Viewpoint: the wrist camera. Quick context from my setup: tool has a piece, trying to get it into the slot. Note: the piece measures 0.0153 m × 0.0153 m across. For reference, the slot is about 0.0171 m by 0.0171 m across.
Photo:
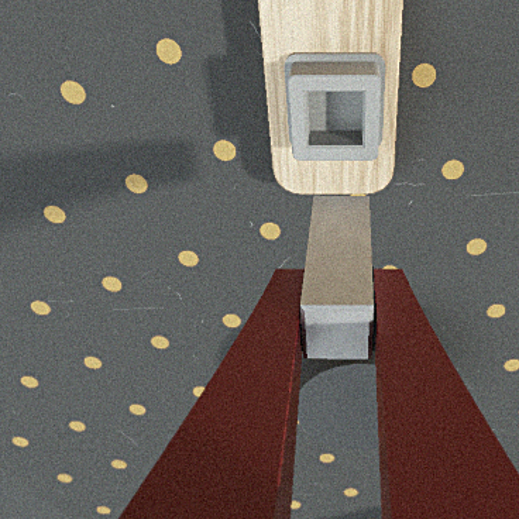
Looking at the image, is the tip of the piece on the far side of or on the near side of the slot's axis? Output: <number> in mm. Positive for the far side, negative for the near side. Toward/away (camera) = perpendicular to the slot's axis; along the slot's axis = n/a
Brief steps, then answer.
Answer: Tip at (341, 218), slot at (334, 120)
Gap along the axis ≈ 27.1 mm
Pushed straight in, it lands at (342, 172)
Its miss has a component of 52.1 px to the far side
Scale that way ≈ 2.96 px/mm
Offset = 52.1 / 2.96 = 17.6 mm
Final answer: 17.6

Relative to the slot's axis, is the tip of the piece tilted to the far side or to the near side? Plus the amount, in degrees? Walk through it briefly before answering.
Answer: If it were straight, the piece would be seen about 33° from end-on
It's seen about 30° from end-on
Its rear end leans 33 - 30 = 3° to the near side, so its tip points to the far side
Final answer: 3° to the far side
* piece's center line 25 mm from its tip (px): (339, 268)
